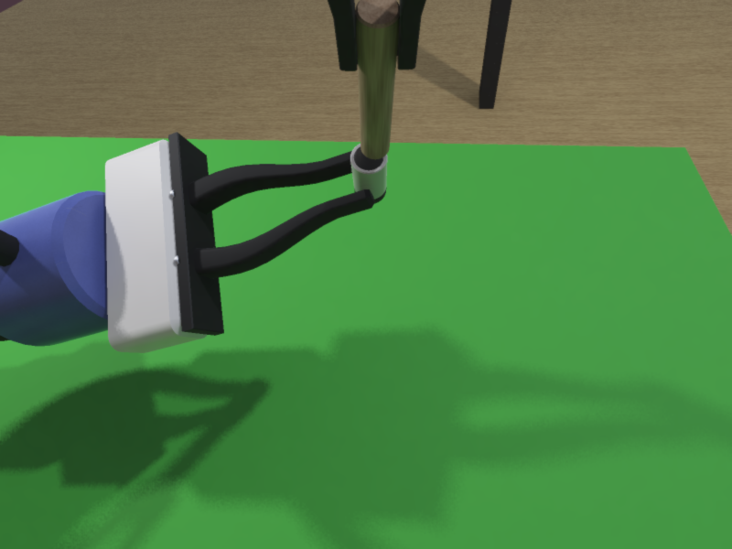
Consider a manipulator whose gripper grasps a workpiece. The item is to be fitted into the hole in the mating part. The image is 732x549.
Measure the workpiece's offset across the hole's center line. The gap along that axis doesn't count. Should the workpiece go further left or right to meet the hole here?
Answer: left
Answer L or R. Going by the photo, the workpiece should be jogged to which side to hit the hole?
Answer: L
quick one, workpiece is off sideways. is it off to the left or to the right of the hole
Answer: to the right
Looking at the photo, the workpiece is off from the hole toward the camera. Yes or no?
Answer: No
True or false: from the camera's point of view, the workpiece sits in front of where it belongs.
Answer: False
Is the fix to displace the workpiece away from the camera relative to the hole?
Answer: No
